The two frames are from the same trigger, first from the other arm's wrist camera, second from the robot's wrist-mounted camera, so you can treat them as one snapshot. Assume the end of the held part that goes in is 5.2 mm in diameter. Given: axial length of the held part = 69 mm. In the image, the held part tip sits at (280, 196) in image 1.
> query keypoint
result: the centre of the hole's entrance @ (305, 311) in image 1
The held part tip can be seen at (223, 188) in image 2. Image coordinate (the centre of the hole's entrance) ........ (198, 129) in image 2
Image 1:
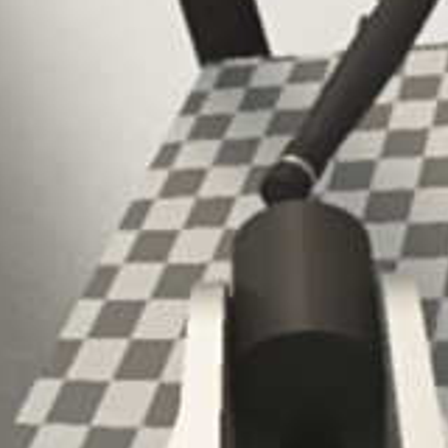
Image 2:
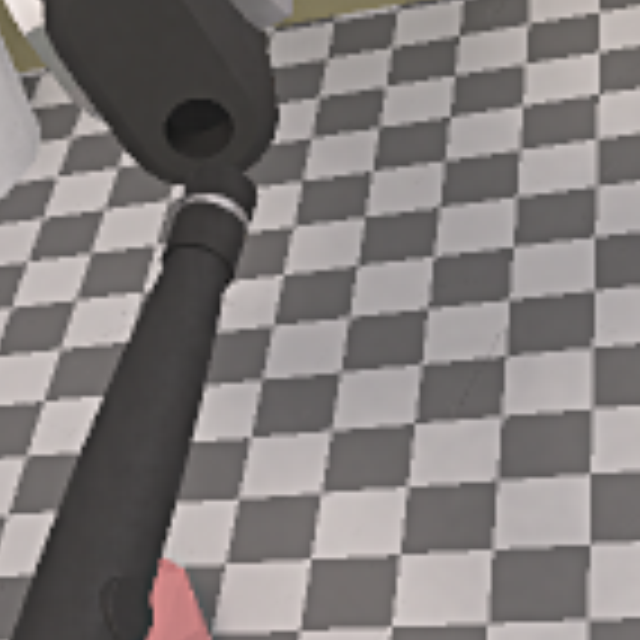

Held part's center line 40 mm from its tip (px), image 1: (396, 21)
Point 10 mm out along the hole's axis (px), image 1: (301, 235)
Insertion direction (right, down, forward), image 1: [0.03, 0.54, -0.84]
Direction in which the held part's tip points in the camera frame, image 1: [-0.39, 0.40, -0.83]
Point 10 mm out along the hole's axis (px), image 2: (205, 188)
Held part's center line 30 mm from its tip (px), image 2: (110, 529)
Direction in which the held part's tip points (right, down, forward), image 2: [0.33, -0.70, 0.63]
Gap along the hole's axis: 14.2 mm
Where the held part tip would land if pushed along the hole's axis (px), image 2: (212, 102)
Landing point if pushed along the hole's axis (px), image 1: (282, 303)

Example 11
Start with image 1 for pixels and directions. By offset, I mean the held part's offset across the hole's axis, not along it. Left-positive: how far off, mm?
2.2 mm

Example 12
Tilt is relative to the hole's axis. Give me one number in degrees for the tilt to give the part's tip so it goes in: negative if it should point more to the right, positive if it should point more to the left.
-24°

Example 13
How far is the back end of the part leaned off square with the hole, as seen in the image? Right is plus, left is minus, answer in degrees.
24°

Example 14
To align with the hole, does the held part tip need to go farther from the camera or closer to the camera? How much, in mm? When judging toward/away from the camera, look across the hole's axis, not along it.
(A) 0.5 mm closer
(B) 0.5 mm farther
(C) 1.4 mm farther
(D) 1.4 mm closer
C

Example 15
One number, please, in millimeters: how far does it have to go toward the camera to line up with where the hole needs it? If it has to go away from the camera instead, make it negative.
-1.4 mm

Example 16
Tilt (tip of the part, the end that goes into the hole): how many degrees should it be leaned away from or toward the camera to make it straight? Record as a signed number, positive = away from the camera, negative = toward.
8°

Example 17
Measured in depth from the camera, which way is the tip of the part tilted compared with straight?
Toward the camera
